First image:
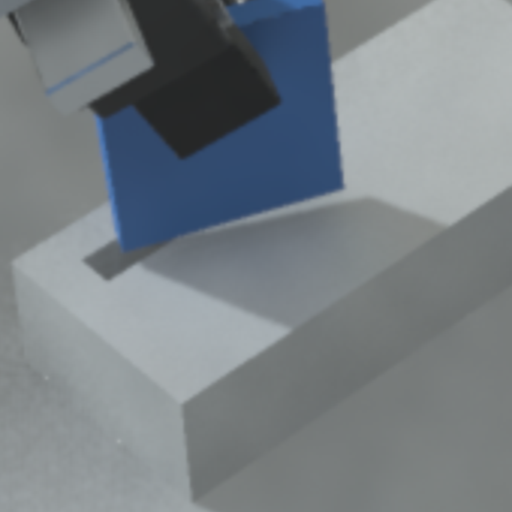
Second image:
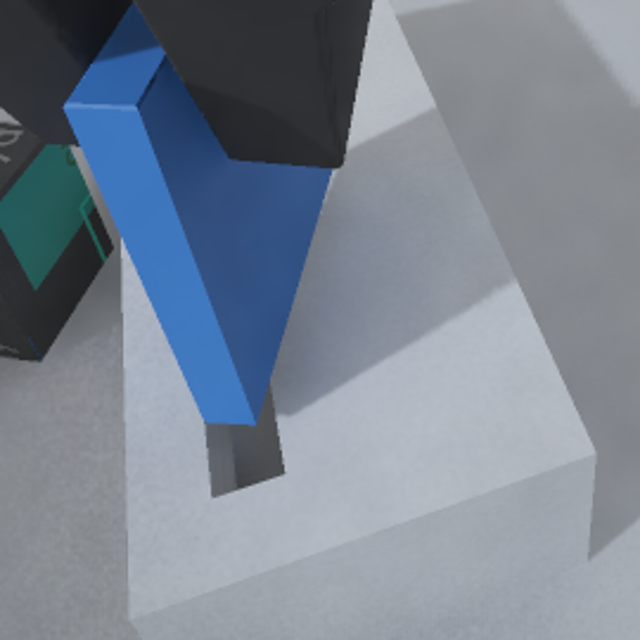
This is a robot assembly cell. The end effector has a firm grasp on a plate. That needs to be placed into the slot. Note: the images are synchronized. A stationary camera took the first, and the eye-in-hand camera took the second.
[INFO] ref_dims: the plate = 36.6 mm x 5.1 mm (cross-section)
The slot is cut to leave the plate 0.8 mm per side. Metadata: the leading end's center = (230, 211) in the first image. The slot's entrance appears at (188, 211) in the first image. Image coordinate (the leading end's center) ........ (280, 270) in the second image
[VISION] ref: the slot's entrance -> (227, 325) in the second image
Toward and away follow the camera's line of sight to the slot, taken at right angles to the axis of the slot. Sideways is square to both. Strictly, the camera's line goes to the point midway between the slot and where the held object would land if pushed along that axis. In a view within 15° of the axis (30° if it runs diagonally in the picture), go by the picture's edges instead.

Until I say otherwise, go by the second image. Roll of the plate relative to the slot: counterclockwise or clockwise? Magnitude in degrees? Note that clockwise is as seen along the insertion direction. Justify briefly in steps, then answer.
Across its leading end, its midline runs from (257, 269) to (302, 272)
Matched to the slot, that would run from (257, 277) to (303, 264)
So it's rolled about 23° clockwise
Answer: Clockwise, 23 degrees

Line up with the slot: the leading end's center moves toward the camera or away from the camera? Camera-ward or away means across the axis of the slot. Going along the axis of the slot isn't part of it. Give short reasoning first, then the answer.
The second image: leading end at (280, 270), slot at (227, 325)
The first image: leading end at (230, 211), slot at (188, 211)
Let g be the gap along the axis, d the offset away from the second image's camera, and s the offset to the right in the second image
s ≈ 6.9 mm
In the second image it looks 3.5 mm out along the axis: 0.65 g + 0.76 d - 0.04 s = 3.5
In the first image it looks 6.6 mm across the axis (right is positive): 0.75 d + 0.66 s = 6.6
Solving: g = 2.6 mm, d = 2.7 mm
Answer: Toward

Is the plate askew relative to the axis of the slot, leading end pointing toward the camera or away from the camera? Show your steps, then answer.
Leading end at (280, 270)
10 mm back along its center line: (263, 210)
If it were straight, that would be at (263, 208)
The difference has a component of 2.8 px toward the camera
At about 6.66 px/mm, that's 2.8 / 6.66 = 0.4 mm
Its rear end leans asin(0.4 / 10) = 2° that way, so its leading end points away from the camera
Answer: Away

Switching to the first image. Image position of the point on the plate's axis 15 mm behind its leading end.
(221, 144)

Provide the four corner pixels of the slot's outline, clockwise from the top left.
(80, 260), (265, 144), (292, 164), (107, 281)

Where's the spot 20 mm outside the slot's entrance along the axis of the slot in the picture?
(179, 120)

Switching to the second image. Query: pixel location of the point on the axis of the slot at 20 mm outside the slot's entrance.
(181, 194)

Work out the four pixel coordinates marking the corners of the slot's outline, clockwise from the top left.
(183, 213), (239, 199), (285, 474), (211, 498)

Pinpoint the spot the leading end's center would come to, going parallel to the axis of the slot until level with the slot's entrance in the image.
(284, 285)

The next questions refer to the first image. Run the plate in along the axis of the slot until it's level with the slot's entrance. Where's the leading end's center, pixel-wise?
(231, 222)

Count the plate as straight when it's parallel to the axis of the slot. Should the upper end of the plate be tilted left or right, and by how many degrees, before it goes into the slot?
Right, 2 degrees

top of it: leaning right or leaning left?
left
